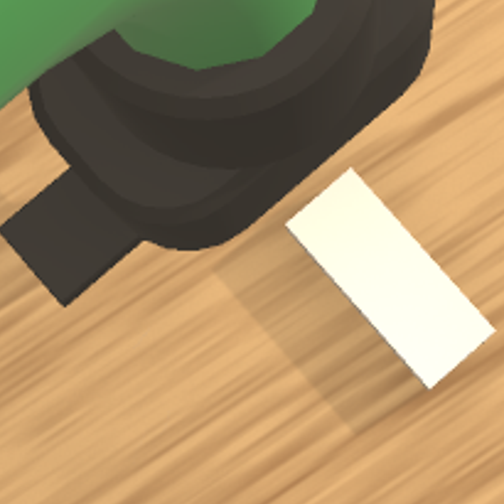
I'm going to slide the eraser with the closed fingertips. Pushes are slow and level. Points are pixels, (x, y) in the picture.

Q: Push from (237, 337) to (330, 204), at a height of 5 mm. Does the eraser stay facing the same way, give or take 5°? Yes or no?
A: No
